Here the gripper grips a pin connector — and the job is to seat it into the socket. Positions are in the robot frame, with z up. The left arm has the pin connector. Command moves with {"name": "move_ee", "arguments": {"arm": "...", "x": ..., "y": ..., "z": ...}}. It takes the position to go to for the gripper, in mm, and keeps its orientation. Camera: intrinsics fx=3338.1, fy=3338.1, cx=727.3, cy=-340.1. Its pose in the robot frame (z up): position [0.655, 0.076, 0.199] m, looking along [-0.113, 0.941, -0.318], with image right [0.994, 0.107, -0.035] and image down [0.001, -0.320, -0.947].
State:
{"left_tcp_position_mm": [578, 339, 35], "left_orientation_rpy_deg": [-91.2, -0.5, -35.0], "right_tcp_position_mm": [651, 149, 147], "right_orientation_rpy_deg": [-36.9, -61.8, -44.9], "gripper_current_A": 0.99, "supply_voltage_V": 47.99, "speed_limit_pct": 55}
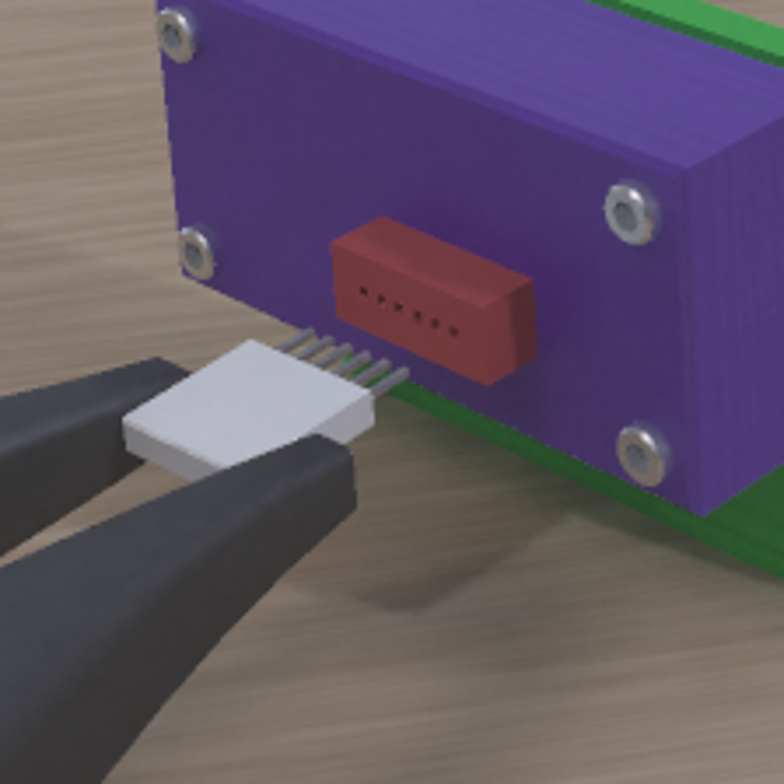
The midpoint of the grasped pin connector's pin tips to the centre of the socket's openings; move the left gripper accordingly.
{"name": "move_ee", "arguments": {"arm": "left", "x": 581, "y": 346, "z": 35}}
